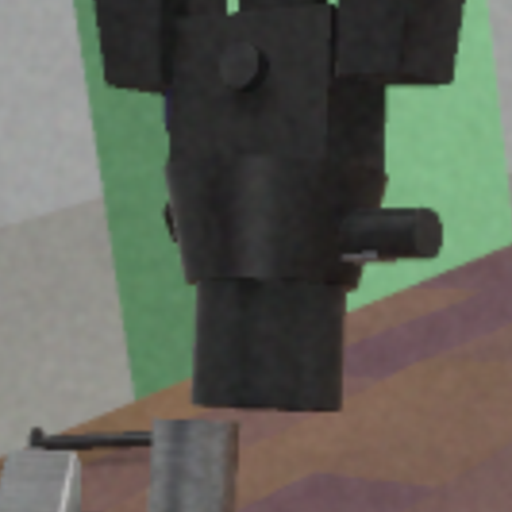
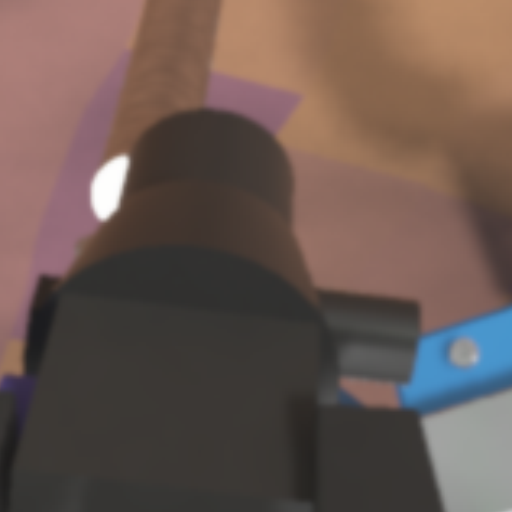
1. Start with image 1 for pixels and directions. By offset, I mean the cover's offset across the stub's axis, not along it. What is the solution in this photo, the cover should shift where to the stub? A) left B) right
A
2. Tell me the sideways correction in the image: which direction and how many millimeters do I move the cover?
Left, 7 mm
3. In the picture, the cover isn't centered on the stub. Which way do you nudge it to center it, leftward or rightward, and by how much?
Leftward, 7 mm
